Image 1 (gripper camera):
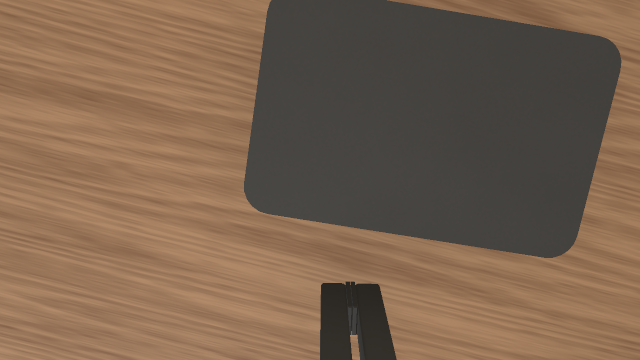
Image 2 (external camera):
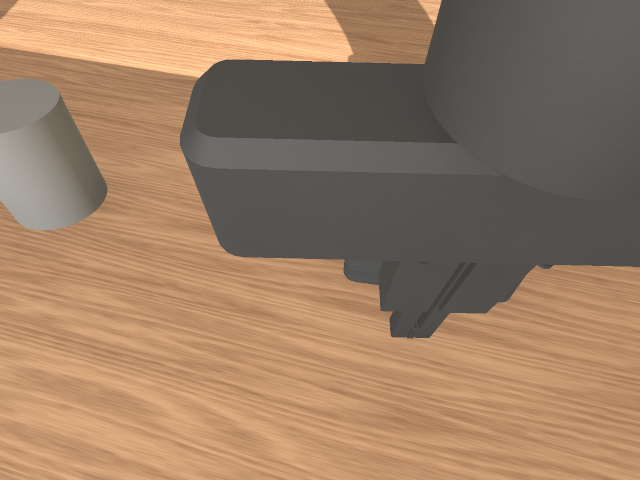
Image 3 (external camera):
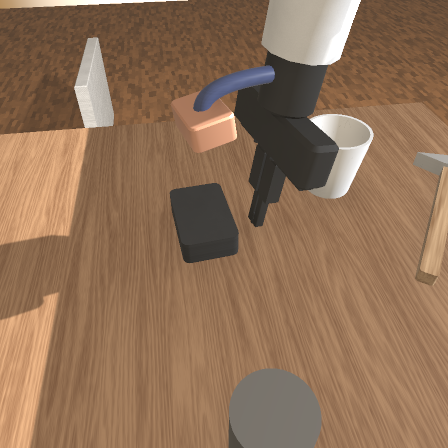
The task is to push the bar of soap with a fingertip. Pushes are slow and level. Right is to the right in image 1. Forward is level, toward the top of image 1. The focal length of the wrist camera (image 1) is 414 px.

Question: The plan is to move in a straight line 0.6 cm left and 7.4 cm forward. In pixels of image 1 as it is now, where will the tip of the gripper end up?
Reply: (333, 67)

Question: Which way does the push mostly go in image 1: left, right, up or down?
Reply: up

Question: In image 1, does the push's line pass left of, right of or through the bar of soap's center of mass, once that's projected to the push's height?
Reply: Left of it

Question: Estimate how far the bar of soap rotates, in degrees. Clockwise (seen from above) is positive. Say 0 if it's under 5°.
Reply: 42
